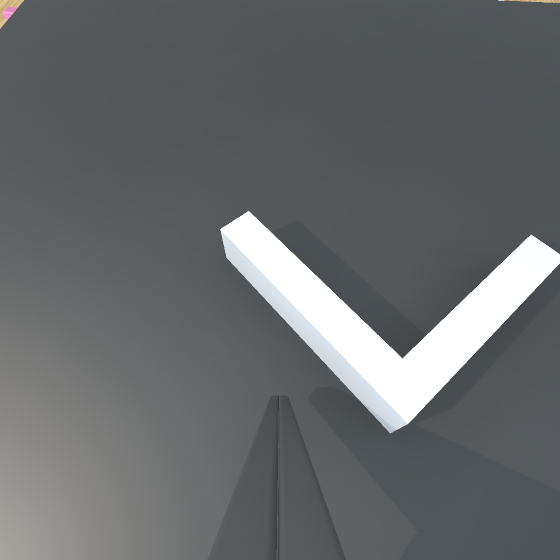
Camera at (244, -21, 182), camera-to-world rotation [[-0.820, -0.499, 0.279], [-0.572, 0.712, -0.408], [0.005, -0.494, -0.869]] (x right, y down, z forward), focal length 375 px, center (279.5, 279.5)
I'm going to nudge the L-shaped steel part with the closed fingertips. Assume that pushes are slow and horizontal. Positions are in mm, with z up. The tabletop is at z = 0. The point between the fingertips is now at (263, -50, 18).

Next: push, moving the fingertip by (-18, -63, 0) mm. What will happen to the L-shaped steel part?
It slides along with almost no turn.

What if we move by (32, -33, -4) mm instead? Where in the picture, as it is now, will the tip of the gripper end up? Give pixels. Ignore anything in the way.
(263, 307)
